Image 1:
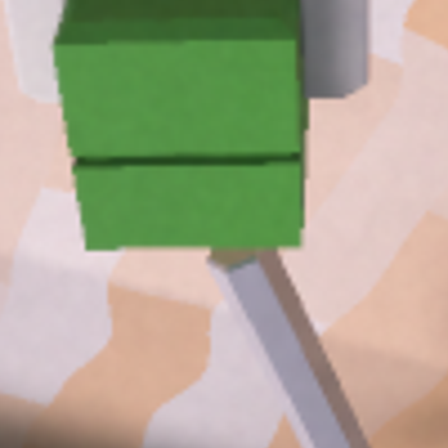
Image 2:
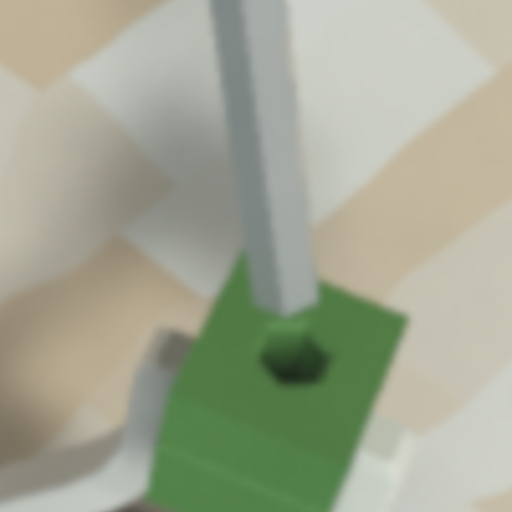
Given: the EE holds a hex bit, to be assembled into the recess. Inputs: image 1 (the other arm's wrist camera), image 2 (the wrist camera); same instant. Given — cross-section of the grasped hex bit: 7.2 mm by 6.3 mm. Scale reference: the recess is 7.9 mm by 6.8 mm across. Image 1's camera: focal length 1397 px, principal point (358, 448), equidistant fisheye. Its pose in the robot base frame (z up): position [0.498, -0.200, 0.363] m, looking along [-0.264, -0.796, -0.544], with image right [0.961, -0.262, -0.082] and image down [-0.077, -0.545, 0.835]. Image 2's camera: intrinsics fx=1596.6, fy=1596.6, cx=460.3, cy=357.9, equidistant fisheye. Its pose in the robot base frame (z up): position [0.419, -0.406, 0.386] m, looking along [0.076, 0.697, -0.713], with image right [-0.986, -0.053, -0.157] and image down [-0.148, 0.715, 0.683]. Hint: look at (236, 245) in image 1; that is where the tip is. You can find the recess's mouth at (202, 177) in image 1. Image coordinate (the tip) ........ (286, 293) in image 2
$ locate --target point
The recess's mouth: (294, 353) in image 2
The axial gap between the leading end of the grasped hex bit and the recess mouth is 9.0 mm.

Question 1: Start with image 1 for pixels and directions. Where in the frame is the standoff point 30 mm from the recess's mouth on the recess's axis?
(223, 387)

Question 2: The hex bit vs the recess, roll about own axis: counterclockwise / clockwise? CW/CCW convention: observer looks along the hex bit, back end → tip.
counterclockwise

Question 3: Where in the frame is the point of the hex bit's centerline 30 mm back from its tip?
(328, 431)

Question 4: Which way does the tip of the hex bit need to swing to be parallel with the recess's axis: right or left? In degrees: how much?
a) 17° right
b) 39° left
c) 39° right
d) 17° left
a

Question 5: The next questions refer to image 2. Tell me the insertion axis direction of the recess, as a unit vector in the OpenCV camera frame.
[-0.28, 0.56, 0.78]

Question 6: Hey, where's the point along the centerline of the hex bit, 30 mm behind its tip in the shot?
(256, 62)

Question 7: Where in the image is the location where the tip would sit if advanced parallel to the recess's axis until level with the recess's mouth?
(270, 342)

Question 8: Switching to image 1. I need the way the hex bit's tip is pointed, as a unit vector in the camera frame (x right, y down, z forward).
[-0.30, -0.62, -0.72]

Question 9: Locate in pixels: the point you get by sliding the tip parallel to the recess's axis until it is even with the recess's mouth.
(230, 176)

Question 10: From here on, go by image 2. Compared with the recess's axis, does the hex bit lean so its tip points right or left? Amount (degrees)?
right, 17°

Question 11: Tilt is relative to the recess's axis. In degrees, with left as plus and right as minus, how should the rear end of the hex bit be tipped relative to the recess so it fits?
-17°
